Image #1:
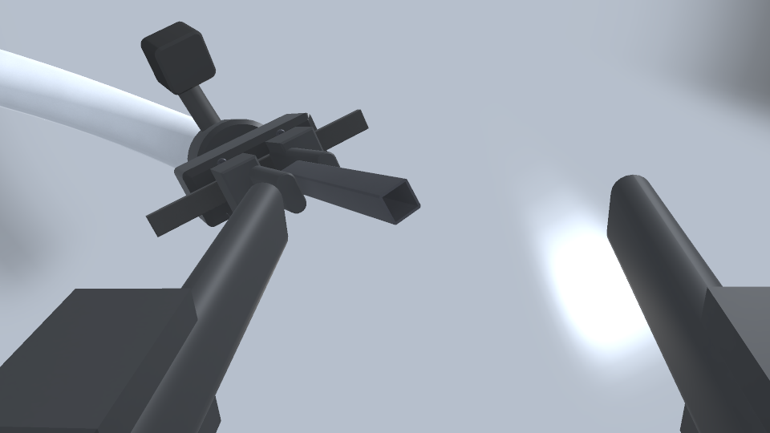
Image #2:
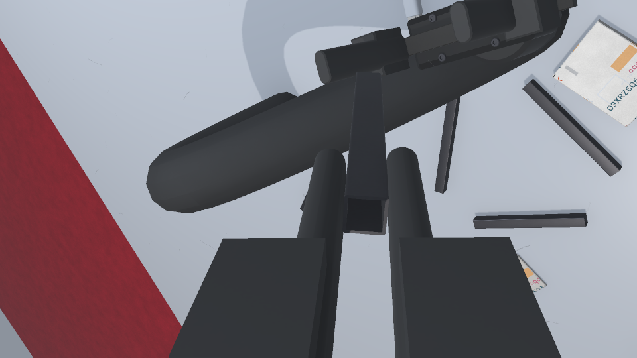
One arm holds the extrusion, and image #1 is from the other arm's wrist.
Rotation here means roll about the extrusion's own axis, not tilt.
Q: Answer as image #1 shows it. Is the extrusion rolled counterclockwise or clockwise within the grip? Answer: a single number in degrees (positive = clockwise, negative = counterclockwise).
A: -5
